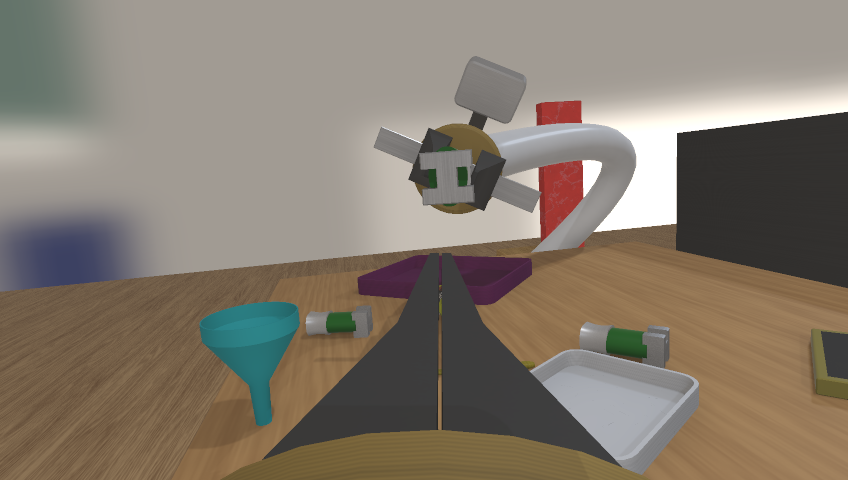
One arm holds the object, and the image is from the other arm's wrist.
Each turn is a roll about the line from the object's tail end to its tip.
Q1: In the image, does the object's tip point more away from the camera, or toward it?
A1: toward
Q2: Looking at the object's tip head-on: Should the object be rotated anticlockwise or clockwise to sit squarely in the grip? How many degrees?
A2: clockwise, 26°
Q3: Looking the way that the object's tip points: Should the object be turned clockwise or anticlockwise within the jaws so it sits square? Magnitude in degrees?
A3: anticlockwise, 26°
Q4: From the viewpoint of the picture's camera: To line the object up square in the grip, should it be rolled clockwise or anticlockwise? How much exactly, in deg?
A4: clockwise, 26°
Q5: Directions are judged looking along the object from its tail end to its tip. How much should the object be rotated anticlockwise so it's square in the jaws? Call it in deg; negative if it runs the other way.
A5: +26
